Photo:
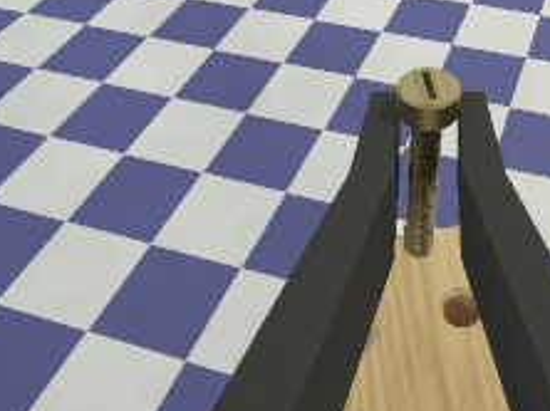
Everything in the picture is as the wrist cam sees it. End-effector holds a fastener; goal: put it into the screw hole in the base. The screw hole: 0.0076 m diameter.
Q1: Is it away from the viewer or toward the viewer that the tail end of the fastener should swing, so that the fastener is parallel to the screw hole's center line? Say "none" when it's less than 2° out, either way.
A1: none

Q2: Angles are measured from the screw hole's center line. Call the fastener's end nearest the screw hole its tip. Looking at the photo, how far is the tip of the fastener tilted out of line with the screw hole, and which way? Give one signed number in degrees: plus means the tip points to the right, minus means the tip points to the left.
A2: -4°

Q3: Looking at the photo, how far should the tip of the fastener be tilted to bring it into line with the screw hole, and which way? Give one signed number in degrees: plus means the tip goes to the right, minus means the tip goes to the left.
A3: 4°

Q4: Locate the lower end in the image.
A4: (417,247)

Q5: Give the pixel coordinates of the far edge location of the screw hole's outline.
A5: (461,291)

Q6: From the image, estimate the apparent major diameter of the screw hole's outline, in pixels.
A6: 38

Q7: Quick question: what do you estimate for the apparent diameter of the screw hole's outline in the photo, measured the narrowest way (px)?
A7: 33

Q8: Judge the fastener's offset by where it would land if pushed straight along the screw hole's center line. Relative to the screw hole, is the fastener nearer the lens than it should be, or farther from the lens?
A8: Farther

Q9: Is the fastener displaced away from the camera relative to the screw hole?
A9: Yes

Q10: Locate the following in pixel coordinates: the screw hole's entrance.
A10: (461,307)

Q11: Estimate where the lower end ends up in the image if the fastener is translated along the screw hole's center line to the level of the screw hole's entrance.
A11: (418,290)

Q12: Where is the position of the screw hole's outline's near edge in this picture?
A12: (462,324)

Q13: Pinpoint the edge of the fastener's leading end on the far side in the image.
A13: (418,235)

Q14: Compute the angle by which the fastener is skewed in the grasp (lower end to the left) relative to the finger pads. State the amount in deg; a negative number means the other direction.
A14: 3

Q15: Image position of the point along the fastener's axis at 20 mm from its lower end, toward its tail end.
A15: (423,172)

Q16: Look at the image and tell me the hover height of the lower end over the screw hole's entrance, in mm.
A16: 12.5

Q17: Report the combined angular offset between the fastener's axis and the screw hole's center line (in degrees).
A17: 4
